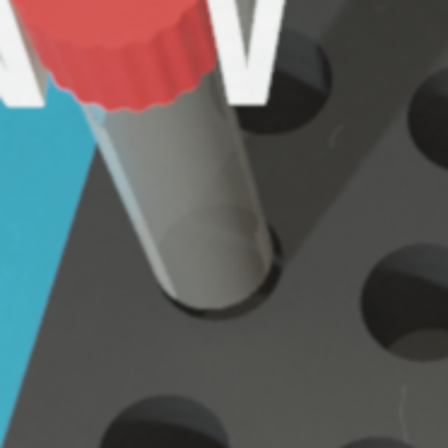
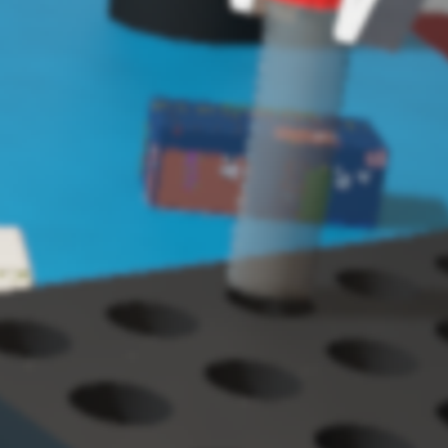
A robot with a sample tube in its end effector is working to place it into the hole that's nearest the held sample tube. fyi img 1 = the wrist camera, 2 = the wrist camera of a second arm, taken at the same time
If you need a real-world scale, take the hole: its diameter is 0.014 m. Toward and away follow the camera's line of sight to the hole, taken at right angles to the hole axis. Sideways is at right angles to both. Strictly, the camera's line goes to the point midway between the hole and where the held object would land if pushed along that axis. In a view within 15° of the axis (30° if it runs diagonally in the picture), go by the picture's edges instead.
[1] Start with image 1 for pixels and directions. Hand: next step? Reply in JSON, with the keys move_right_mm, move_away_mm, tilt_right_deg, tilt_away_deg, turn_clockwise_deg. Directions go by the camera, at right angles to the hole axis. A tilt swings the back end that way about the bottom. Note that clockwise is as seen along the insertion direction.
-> {"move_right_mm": 0.4, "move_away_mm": 0.4, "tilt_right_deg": 0, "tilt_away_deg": 0, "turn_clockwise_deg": 0}
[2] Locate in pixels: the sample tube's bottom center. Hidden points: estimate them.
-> [213, 257]
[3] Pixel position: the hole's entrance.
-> [219, 261]
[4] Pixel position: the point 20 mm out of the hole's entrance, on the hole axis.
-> [189, 175]
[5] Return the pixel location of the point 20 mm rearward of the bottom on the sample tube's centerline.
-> [182, 170]
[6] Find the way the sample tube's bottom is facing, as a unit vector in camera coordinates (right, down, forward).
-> [-0.01, 0.30, 0.95]
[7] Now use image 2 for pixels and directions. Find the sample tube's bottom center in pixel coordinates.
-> [269, 288]
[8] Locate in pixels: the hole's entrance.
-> [270, 300]
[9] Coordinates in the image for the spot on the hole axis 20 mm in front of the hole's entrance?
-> [290, 176]
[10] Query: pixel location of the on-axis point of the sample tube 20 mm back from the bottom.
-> [289, 163]
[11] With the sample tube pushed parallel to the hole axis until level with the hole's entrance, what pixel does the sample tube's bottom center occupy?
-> [267, 300]
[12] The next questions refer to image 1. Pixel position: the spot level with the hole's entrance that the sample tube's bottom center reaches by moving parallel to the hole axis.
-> [216, 265]
